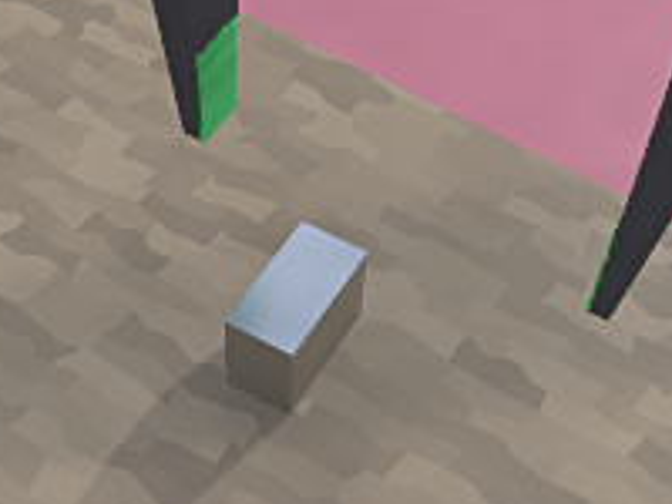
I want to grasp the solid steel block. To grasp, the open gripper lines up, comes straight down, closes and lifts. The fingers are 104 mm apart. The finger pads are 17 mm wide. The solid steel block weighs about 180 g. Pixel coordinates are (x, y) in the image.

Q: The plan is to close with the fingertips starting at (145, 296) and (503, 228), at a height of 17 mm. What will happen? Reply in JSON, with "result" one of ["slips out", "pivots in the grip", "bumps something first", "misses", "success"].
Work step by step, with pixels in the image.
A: Way in: clear.
The fingers overlap it by 12 mm from their tips.
They meet a corner or a slope.
That's too steep for friction to hold.
Answer: {"result": "slips out"}
